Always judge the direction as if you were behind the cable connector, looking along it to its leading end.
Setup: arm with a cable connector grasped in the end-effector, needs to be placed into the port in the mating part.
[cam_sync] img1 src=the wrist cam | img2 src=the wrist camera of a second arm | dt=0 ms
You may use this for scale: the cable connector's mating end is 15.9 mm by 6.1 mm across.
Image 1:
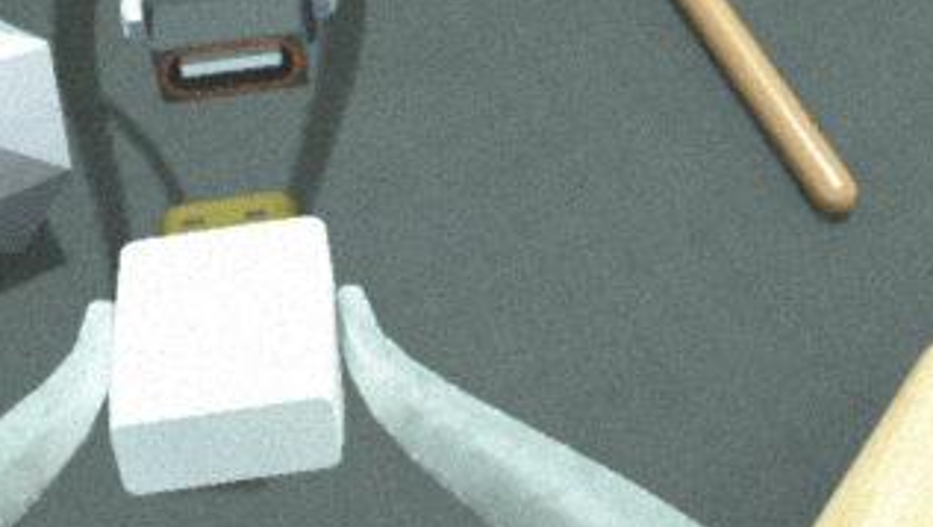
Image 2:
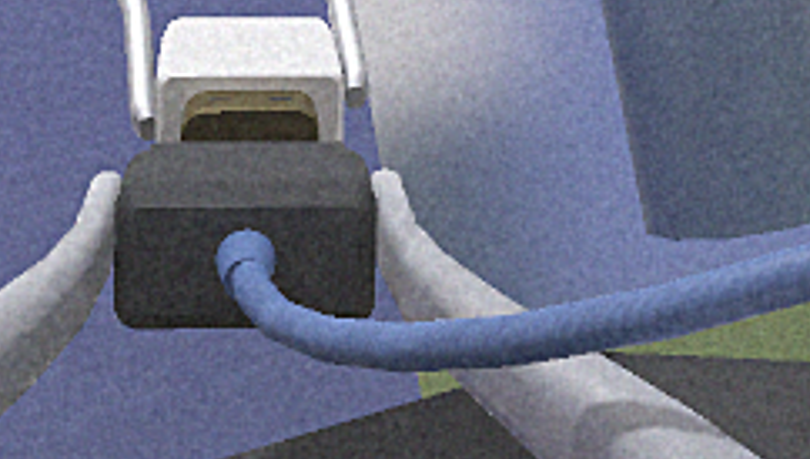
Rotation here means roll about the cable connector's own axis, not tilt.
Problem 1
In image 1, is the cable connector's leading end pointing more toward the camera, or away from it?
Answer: away

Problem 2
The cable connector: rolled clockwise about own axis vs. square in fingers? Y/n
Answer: no
